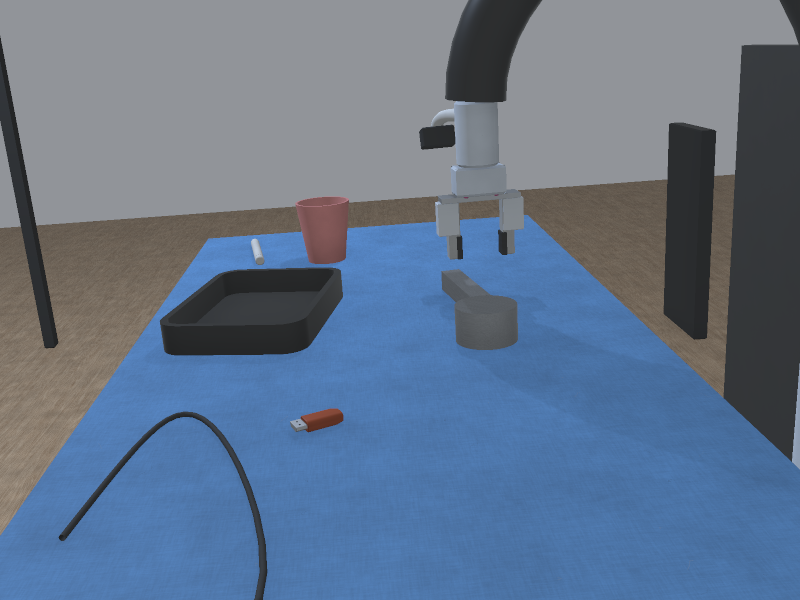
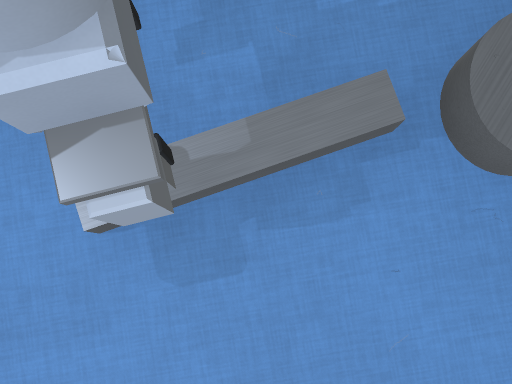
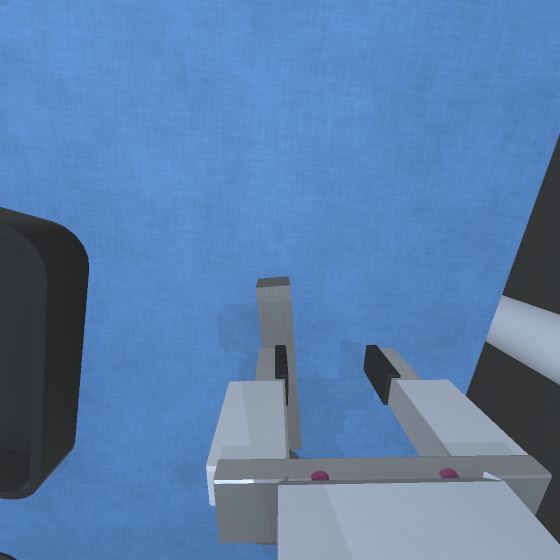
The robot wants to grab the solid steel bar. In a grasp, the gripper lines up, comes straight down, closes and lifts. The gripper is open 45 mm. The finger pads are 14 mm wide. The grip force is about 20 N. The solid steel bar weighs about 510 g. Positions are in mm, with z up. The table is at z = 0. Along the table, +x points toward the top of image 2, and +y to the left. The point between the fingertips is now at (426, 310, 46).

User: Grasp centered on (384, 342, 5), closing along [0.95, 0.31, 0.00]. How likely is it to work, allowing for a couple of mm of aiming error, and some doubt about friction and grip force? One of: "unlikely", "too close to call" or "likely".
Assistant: too close to call
